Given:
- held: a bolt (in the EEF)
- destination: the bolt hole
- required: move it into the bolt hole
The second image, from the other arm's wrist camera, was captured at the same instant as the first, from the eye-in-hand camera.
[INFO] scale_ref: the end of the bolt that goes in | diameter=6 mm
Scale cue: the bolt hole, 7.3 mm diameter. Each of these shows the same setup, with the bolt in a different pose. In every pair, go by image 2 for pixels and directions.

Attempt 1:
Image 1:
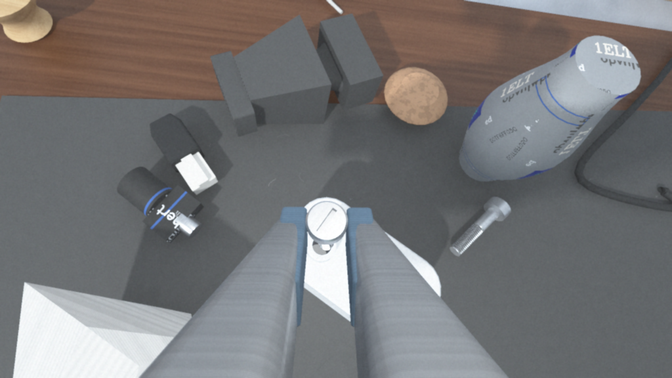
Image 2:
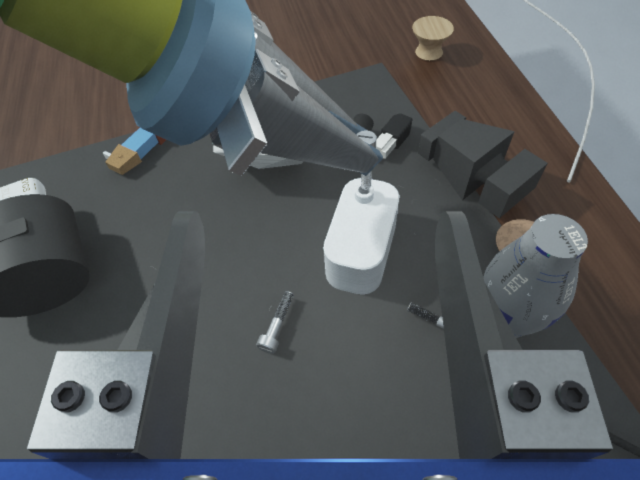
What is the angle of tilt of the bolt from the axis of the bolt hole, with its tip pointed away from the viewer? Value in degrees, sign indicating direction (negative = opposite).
-5

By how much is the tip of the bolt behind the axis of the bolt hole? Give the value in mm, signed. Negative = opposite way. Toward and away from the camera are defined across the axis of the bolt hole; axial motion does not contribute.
-0.9

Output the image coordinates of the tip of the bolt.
[366, 186]

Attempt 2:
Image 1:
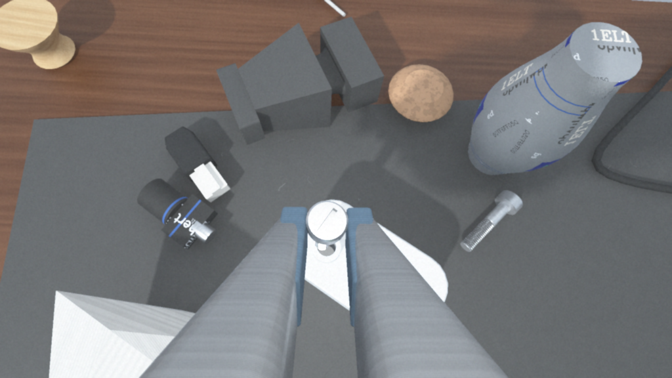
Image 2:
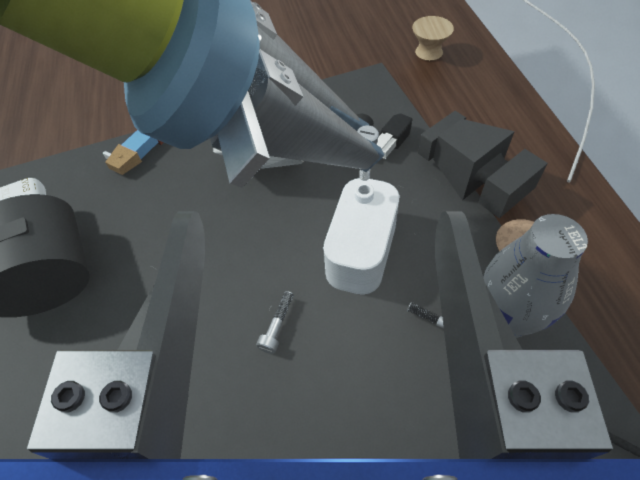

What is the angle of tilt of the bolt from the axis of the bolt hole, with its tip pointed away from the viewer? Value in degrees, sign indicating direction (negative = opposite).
2

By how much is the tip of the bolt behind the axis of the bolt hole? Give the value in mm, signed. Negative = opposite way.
1.8

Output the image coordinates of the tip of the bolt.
[364, 177]
